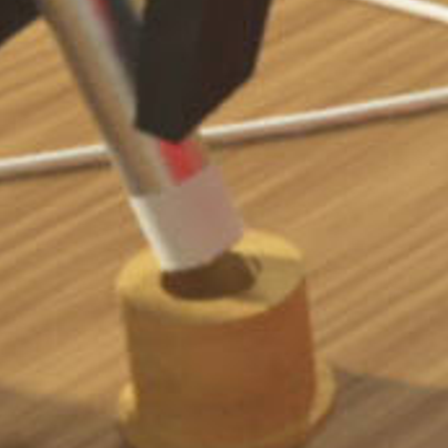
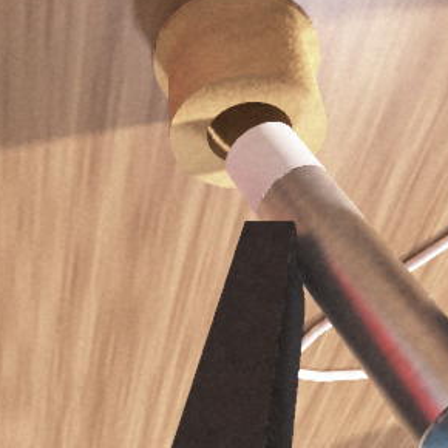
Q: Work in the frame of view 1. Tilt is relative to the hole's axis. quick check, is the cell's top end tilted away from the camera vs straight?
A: yes

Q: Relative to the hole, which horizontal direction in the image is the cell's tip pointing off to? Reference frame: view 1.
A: Right

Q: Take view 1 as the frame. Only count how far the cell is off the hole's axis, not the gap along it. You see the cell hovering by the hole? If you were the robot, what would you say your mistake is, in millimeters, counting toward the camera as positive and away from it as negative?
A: -1 mm

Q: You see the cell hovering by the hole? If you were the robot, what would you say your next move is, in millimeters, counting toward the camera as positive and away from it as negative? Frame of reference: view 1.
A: +1 mm
